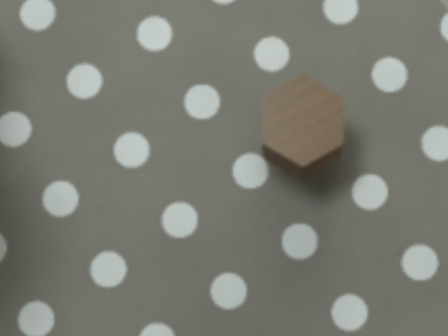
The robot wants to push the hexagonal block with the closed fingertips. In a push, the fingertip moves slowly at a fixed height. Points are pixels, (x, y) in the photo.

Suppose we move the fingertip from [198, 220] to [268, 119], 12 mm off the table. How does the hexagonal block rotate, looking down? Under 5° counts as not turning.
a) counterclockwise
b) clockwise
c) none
b
